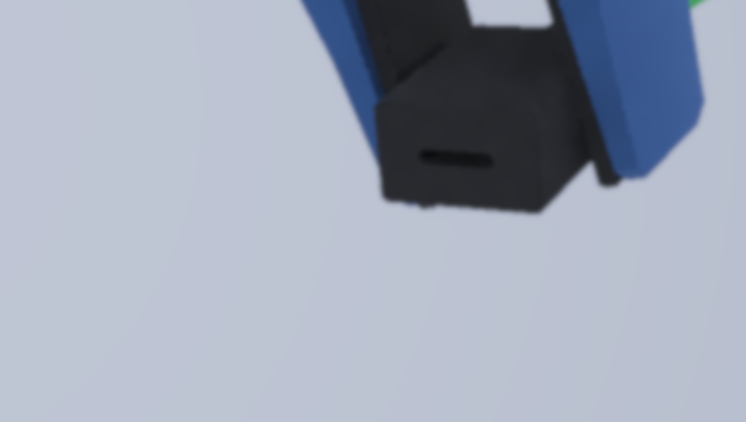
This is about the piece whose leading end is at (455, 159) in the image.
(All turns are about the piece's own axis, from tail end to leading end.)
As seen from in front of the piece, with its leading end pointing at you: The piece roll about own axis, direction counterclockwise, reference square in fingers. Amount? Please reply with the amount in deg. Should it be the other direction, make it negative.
-12.2

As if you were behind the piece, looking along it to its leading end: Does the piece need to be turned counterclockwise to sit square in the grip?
no

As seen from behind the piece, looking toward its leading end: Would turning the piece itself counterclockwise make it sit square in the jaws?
no

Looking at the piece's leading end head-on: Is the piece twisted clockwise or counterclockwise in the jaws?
clockwise
